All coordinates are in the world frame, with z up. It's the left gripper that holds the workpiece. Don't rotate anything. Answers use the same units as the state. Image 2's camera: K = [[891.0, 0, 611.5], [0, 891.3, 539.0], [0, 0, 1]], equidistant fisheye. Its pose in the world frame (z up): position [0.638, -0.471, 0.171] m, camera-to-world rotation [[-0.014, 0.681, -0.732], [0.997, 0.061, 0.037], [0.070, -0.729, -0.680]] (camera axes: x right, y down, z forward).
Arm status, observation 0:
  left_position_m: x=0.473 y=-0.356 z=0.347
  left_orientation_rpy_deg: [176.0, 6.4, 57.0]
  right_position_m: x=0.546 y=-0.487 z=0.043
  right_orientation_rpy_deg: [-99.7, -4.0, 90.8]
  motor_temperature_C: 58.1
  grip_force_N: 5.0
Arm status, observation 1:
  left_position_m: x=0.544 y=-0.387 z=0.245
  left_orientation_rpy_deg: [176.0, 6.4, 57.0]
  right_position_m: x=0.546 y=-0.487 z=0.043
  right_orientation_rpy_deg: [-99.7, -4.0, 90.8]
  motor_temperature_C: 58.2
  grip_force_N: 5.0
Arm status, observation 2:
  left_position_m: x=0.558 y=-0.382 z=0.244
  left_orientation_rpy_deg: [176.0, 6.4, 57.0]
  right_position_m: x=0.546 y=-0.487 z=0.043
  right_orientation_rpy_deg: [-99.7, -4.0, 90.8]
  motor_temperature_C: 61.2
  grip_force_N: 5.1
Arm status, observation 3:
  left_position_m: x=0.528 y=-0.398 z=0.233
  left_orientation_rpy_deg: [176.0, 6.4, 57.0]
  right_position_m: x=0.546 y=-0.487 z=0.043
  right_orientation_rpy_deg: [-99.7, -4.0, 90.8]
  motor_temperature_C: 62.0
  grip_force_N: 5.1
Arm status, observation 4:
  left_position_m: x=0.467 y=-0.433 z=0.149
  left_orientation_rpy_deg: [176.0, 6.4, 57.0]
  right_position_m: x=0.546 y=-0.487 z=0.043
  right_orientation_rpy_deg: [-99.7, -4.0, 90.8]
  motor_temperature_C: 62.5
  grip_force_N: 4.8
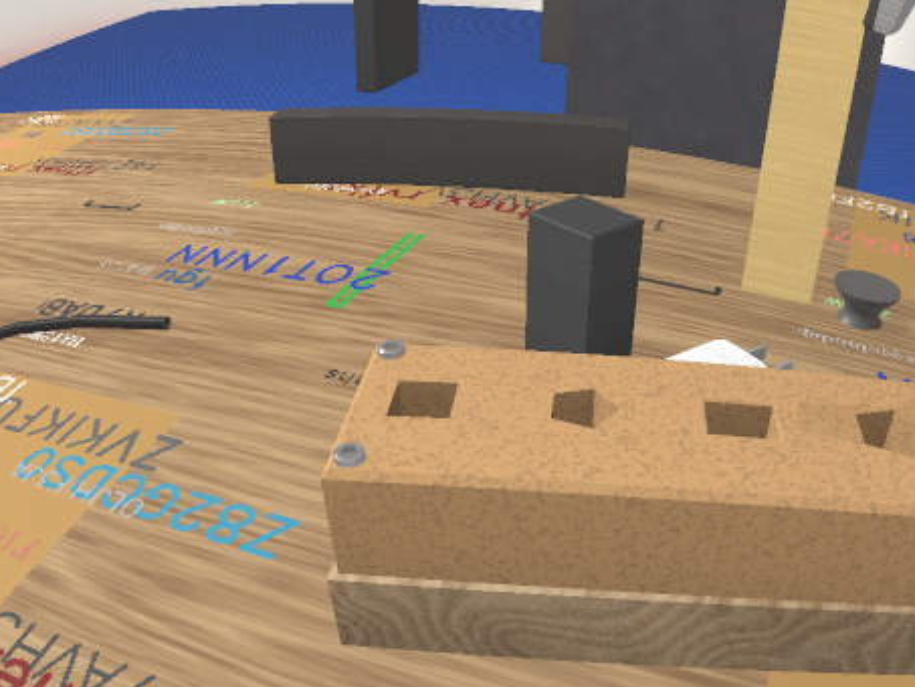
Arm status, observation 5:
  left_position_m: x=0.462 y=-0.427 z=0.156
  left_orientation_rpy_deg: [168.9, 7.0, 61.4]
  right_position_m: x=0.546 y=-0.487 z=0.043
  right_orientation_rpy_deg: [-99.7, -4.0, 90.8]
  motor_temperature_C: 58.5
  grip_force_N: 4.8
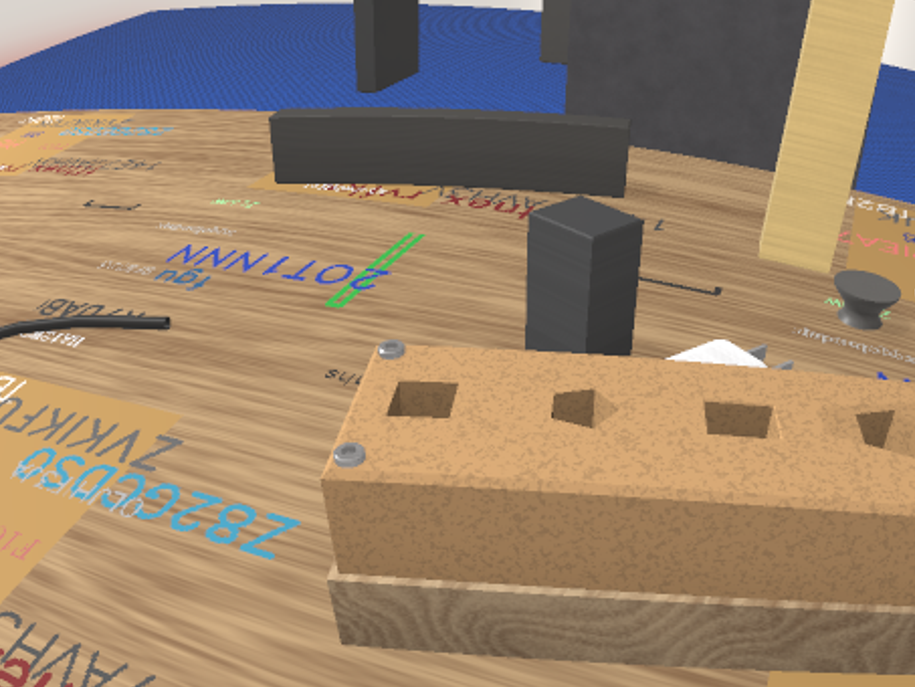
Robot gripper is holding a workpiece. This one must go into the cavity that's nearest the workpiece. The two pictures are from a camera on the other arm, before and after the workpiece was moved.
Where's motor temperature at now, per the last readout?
58.5 C

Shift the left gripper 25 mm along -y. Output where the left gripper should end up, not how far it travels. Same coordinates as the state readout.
x=0.462 y=-0.452 z=0.156
